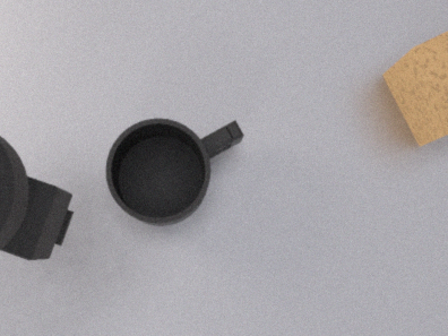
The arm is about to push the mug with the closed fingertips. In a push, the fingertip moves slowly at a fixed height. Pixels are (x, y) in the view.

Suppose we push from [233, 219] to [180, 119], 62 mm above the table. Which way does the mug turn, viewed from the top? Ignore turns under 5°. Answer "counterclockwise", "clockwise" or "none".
counterclockwise
